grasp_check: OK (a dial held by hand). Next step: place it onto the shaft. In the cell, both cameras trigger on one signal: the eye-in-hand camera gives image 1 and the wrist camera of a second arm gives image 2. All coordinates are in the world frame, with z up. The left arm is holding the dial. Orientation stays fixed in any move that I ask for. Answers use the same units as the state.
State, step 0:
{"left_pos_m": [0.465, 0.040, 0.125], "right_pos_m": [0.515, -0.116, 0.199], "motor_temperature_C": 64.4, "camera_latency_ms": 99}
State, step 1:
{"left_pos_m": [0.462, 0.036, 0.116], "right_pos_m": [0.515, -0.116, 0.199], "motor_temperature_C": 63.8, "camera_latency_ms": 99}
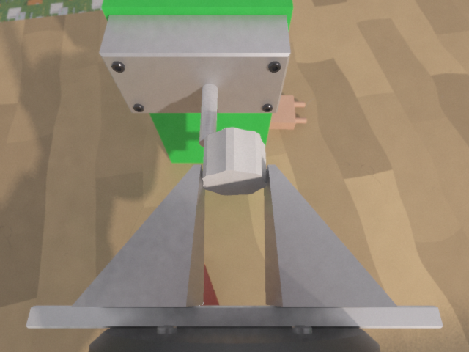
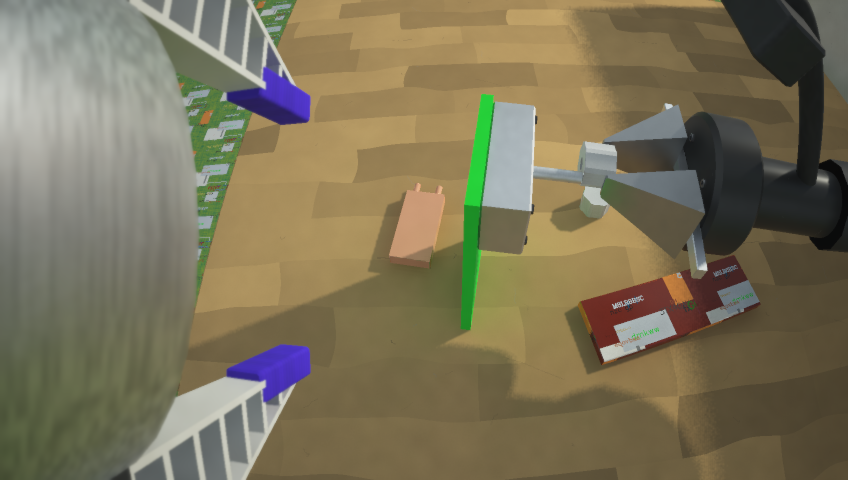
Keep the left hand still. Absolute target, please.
[0.462, 0.036, 0.116]
